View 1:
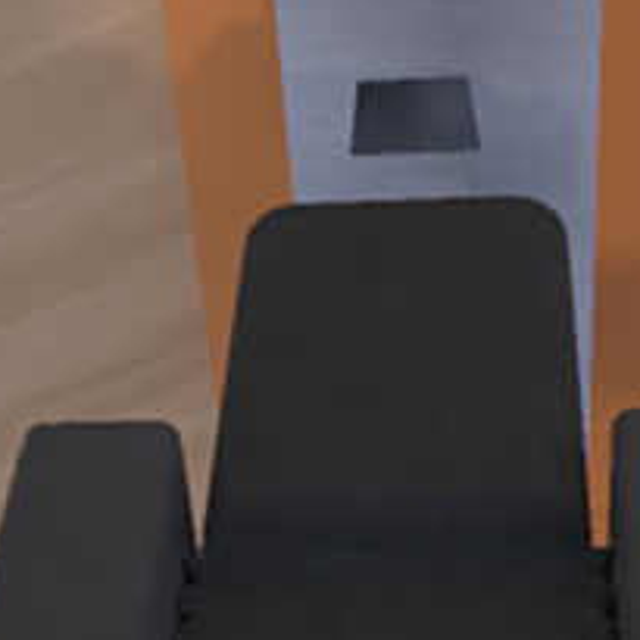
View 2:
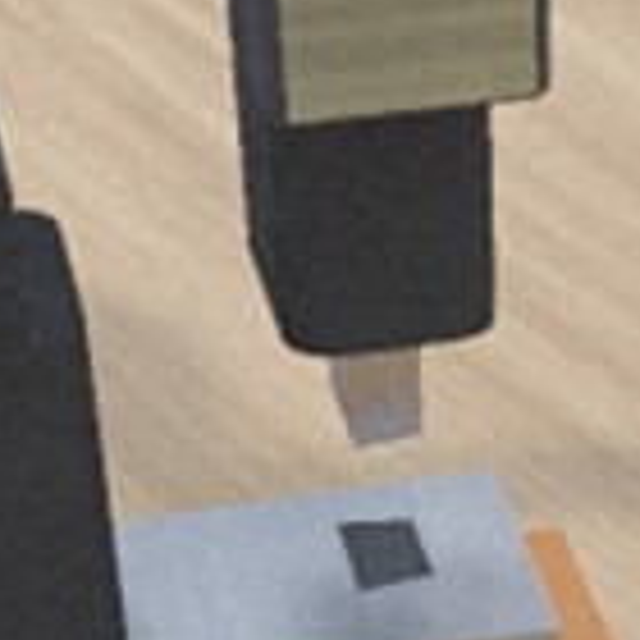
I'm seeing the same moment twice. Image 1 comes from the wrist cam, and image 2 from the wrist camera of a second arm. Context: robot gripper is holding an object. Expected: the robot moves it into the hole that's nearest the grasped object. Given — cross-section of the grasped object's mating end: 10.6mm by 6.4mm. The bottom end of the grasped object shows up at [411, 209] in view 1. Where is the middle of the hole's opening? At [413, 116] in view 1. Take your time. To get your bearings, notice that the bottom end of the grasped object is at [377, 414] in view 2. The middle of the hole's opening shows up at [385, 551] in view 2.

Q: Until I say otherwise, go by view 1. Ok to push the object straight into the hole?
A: Yes. It's lined up and straight, so slide it straight in.
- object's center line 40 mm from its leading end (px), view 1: [400, 547]
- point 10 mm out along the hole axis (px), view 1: [411, 178]
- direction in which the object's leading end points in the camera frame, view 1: [0.05, -0.68, 0.73]
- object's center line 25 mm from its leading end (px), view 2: [362, 153]
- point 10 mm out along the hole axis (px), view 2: [380, 459]
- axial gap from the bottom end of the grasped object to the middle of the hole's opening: 14.6 mm
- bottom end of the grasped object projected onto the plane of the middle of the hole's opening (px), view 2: [385, 551]
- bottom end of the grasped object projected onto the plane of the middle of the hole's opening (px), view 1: [413, 116]
